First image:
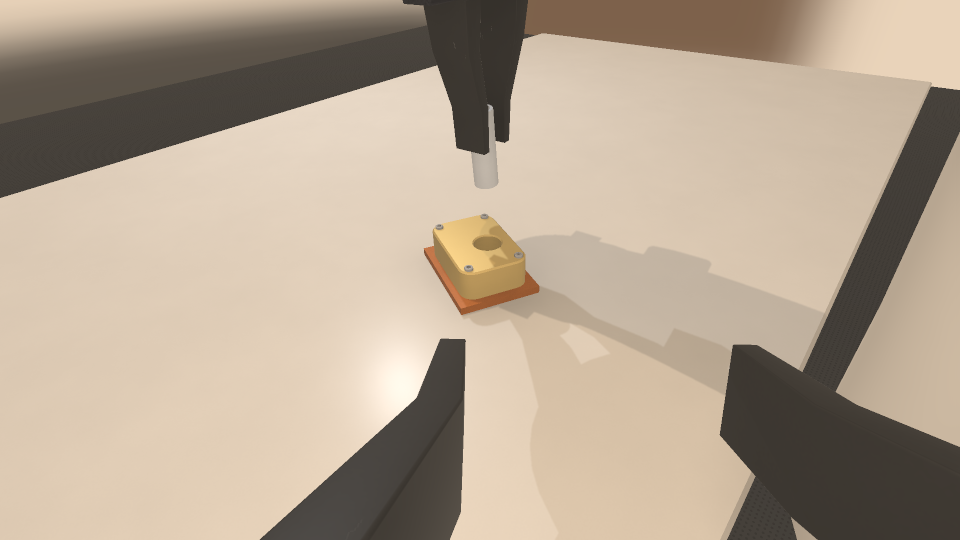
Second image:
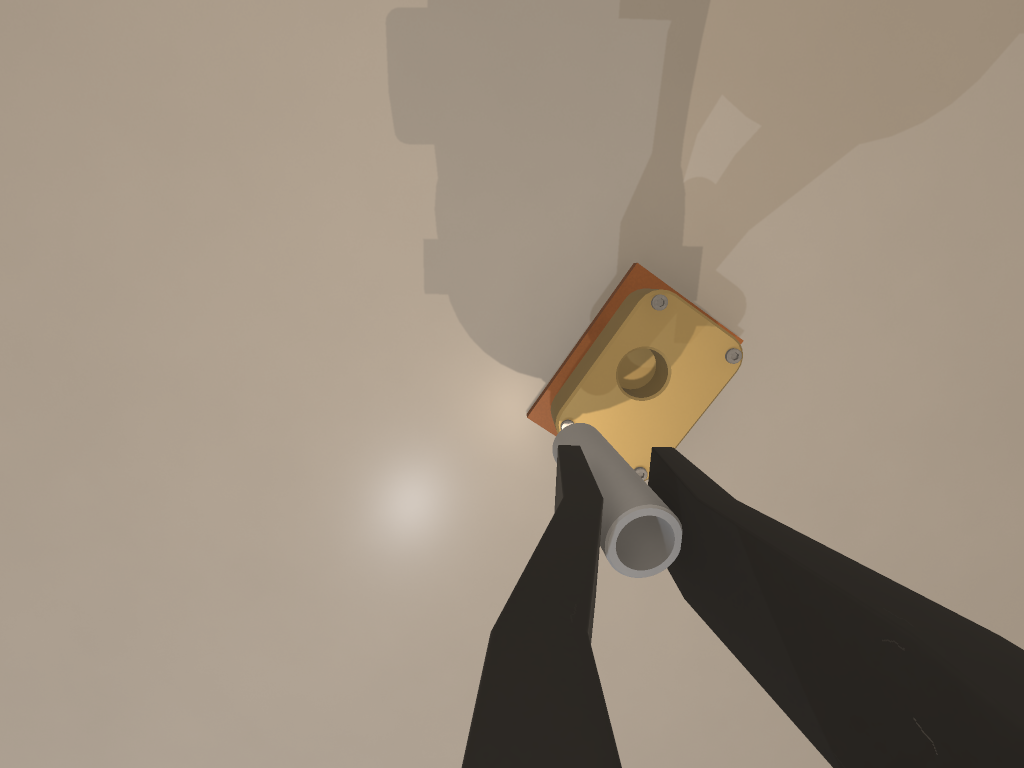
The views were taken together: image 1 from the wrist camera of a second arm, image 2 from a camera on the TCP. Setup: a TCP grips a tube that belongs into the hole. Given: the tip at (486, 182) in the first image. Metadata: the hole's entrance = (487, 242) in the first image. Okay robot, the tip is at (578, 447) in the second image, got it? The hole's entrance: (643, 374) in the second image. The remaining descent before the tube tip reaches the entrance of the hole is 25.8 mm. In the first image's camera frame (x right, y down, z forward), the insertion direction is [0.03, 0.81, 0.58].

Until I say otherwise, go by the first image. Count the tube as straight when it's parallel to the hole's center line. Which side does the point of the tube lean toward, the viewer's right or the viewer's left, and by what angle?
The viewer's right, 3°

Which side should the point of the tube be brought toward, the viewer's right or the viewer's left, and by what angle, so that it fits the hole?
The viewer's left, 3°

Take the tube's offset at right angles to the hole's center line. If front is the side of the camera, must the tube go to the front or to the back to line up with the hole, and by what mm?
To the front, 31.1 mm.

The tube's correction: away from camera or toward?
Toward the camera.

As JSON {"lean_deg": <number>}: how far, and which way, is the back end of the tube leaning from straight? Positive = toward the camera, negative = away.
{"lean_deg": 5}

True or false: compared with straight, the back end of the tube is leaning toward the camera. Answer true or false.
true
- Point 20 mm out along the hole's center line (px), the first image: (486, 214)
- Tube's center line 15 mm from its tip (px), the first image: (484, 161)
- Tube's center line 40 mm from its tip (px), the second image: (627, 517)
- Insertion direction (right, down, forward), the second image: [-0.01, -0.23, 0.97]
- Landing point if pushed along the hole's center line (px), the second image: (566, 421)
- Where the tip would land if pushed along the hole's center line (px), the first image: (487, 217)
